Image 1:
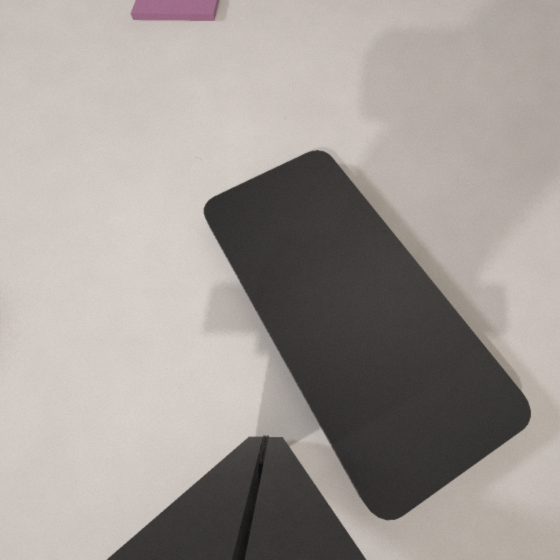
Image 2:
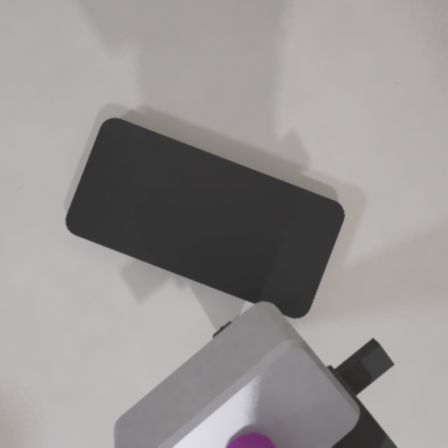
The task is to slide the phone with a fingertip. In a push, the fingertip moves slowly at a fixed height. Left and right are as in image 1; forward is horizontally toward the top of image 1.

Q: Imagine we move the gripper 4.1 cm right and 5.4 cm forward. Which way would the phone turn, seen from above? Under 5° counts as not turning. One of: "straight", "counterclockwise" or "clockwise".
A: counterclockwise

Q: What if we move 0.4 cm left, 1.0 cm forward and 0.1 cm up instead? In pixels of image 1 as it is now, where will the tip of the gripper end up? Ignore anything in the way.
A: [256, 419]

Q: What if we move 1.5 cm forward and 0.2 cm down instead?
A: [266, 406]
